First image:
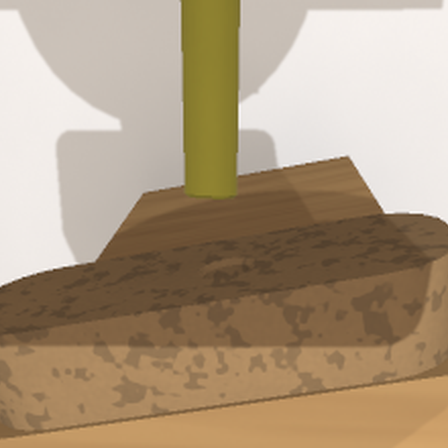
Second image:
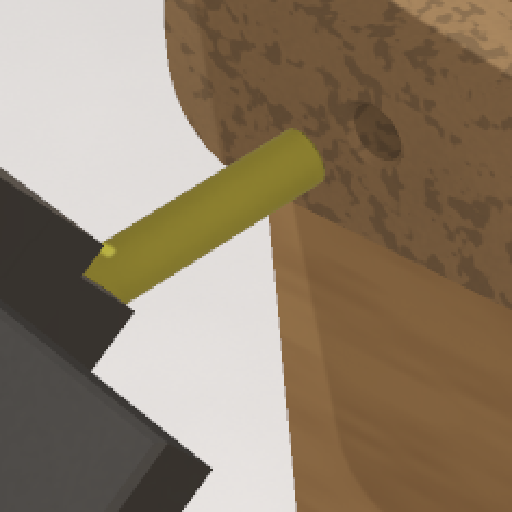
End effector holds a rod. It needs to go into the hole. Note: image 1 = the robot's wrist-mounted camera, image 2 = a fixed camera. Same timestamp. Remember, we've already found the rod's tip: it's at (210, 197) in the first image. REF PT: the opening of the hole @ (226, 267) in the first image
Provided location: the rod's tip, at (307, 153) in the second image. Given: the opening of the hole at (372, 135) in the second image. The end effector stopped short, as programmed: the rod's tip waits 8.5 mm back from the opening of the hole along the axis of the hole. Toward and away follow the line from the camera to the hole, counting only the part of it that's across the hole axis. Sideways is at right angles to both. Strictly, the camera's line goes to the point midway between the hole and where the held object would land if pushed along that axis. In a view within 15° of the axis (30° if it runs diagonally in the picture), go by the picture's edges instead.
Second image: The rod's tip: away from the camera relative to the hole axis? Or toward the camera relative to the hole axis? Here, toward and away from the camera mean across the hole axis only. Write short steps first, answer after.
The second image: tip at (307, 153), hole at (372, 135)
The first image: tip at (210, 197), hole at (226, 267)
Let g be the gap along the axis, d the offset away from the second image's camera, and s the offset downward in the second image
s ≈ -2.0 mm
In the second image it looks 5.7 mm out along the axis: 0.81 g + 0.59 d = 5.7
In the first image it looks -0.3 mm across the axis (right is positive): 0.77 d - 0.64 s = -0.3
Solving: g = 8.5 mm, d = -2.1 mm
Answer: toward
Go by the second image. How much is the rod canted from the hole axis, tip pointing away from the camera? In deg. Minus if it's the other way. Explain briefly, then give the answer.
Tip at (307, 153)
20 mm back along its center line: (124, 267)
If it were straight, that would be at (148, 263)
The difference has a component of 27.5 px away from the camera
At about 6.07 px/mm, that's 27.5 / 6.07 = 4.5 mm
Its tail end leans asin(4.5 / 20) = 13° that way, so its tip points toward the camera
Answer: -13
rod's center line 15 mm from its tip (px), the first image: (210, 25)
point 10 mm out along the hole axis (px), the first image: (209, 176)
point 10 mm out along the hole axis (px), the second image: (298, 187)
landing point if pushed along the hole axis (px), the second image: (370, 110)
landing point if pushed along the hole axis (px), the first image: (225, 275)
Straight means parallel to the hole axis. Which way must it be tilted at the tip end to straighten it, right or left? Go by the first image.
right
